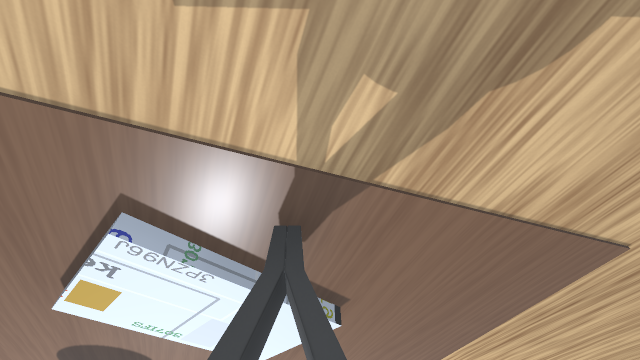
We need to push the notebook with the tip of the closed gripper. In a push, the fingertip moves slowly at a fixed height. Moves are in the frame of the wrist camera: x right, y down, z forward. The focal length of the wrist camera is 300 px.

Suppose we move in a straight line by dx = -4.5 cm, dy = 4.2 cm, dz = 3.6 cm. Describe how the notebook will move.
It slides along with almost no turn.
